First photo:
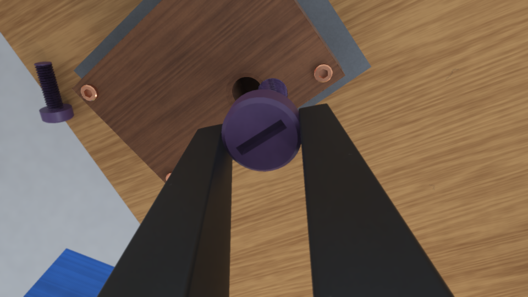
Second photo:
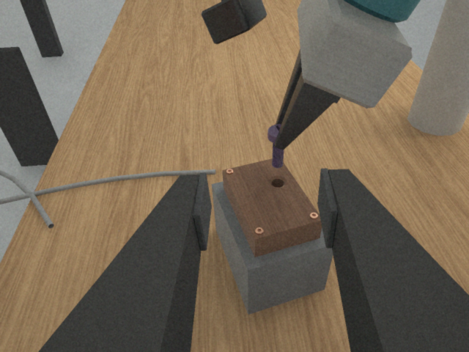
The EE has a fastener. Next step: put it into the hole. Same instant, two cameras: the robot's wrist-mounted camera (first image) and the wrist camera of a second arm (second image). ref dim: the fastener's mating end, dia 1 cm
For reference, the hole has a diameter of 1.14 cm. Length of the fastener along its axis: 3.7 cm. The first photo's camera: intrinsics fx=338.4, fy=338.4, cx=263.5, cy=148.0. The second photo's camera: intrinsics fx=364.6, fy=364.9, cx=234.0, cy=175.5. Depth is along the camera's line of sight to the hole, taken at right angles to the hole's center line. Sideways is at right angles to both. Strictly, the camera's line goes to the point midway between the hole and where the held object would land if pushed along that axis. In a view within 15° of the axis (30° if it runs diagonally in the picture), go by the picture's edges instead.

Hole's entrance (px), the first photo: (246, 93)
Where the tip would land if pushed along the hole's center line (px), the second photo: (276, 173)
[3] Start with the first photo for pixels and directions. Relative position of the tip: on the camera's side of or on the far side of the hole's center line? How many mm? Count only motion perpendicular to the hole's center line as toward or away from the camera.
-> 7.1 mm to the camera's side
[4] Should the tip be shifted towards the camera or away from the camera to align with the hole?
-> Away
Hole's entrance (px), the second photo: (277, 181)
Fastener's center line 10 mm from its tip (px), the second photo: (277, 155)
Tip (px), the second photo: (277, 164)
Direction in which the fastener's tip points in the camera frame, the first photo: [0.10, -0.44, 0.89]
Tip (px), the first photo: (272, 92)
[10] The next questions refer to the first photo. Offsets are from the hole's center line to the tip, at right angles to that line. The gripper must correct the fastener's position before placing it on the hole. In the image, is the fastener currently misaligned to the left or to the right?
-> To the right
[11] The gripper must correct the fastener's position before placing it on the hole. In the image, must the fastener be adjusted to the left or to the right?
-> To the left
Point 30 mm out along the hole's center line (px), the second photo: (279, 154)
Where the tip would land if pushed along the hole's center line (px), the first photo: (274, 84)
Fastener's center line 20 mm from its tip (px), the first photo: (267, 113)
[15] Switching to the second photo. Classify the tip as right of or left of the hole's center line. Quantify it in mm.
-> 1.4 mm left
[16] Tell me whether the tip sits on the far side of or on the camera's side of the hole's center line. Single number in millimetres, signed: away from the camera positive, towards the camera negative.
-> +10.8
